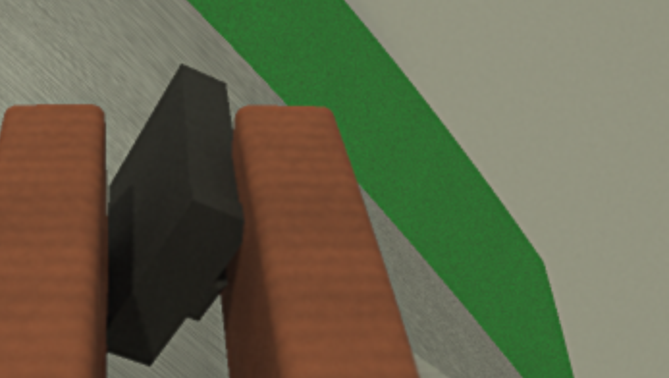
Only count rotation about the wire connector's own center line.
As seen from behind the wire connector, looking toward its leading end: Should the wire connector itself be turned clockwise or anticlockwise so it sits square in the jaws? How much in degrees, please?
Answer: anticlockwise, 25.7 deg
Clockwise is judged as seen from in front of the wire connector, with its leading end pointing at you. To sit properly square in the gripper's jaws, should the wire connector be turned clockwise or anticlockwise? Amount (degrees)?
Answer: clockwise, 25.7 deg
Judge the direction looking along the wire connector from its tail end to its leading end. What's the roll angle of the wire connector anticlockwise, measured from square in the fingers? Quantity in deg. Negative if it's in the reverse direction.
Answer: -25.7
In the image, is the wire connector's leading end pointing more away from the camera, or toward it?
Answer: away
